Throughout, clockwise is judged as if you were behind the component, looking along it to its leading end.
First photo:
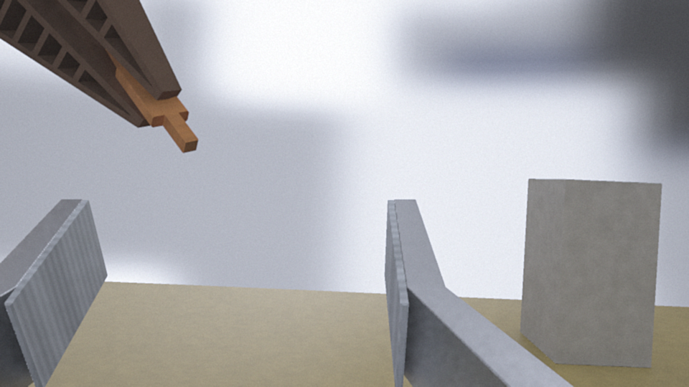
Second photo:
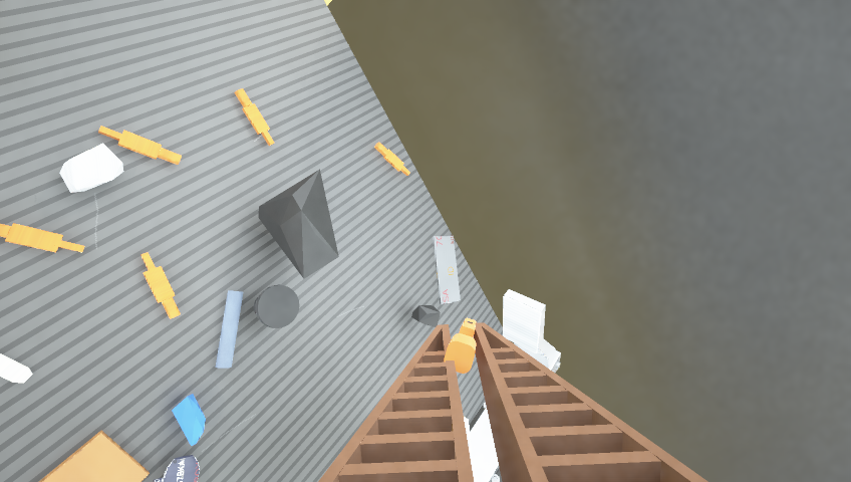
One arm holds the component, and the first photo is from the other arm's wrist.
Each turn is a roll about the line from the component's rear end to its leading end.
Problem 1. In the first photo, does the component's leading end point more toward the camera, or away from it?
Toward

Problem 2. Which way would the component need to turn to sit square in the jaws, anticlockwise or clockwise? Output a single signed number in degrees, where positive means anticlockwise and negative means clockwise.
+19
